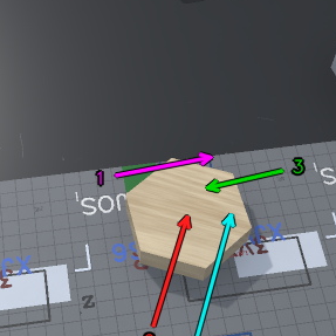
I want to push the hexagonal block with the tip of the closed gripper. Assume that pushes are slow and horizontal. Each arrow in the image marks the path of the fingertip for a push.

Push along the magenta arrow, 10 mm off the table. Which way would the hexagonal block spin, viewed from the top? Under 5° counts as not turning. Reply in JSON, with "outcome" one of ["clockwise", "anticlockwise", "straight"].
{"outcome": "clockwise"}
